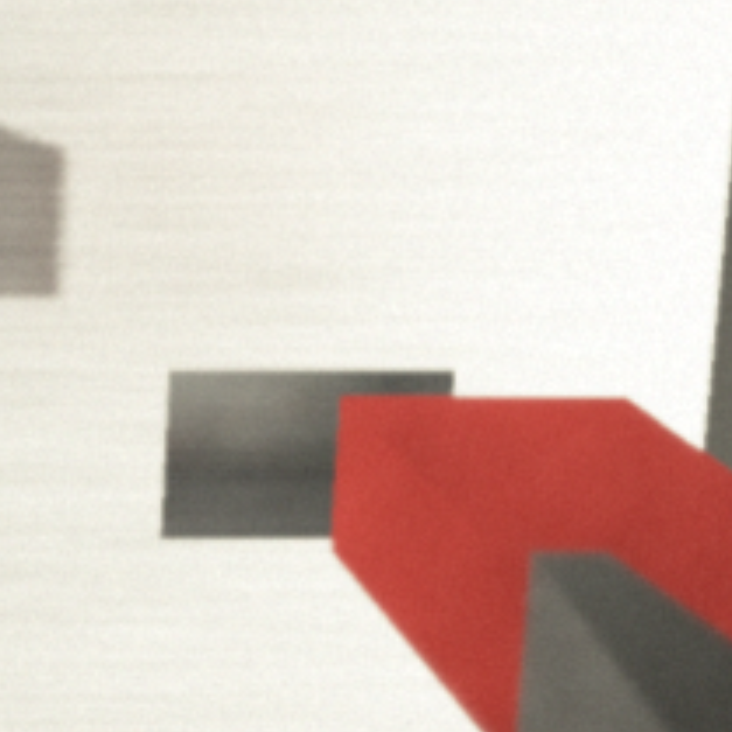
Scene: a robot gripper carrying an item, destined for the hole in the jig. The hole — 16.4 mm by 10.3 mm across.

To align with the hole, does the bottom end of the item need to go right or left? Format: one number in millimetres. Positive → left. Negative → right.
+3.5

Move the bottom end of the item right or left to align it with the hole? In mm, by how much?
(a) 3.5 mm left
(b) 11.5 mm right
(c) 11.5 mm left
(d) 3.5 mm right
a

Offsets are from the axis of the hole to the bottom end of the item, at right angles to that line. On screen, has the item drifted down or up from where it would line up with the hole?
Up

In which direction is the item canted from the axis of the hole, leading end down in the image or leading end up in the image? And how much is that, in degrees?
0.0°

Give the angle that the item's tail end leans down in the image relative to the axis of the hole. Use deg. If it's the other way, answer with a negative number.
0.0
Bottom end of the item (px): [476, 472]
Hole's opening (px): [306, 454]
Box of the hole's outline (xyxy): [159, 369, 456, 539]
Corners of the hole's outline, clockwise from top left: [168, 369], [456, 369], [443, 539], [159, 539]
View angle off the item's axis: 28.9°
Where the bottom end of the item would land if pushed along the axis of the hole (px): [372, 376]
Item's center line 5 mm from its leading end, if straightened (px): [515, 509]
